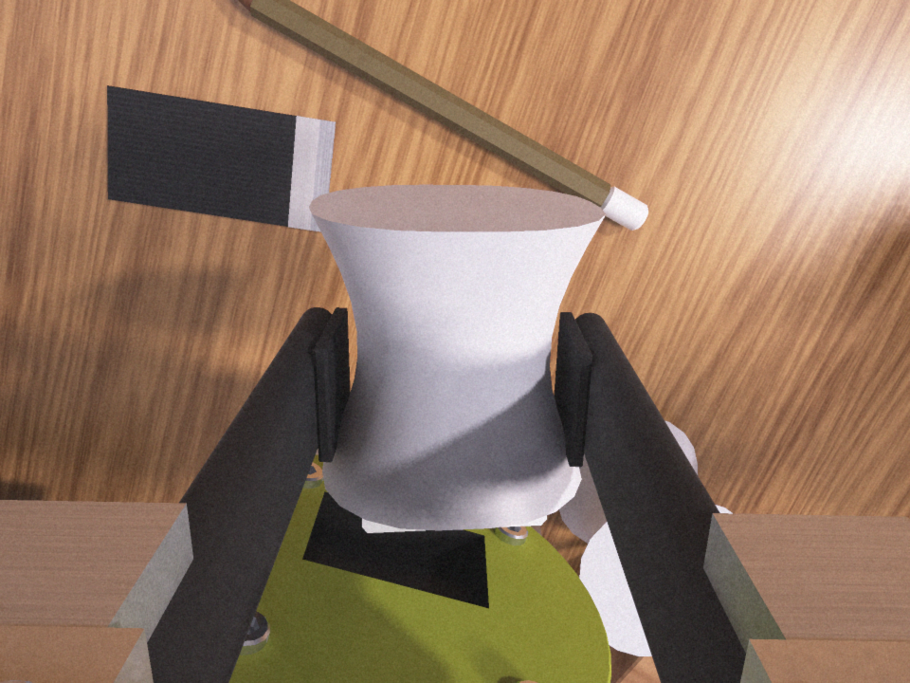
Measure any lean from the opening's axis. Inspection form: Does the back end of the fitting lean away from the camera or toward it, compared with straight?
The back end leans 3.6° toward the camera.

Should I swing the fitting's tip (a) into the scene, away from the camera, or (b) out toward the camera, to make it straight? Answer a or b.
b

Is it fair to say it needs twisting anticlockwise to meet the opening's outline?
No

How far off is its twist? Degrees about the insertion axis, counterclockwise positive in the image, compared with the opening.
+6.1

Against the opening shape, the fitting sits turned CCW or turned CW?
CCW

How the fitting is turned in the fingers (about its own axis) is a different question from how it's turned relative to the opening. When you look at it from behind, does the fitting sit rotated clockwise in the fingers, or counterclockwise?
counterclockwise

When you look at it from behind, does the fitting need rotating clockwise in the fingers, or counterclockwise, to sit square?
clockwise

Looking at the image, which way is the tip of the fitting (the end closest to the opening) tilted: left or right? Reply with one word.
right

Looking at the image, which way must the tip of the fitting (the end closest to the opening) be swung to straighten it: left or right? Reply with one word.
left

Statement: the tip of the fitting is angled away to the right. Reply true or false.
true

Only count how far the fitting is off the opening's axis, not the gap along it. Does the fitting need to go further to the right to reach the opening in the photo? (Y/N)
N

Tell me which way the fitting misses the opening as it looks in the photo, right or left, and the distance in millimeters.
Right, 5 millimeters

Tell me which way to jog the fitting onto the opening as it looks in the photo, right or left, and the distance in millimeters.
Left, 5 millimeters

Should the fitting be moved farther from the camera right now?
No

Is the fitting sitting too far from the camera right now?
Yes
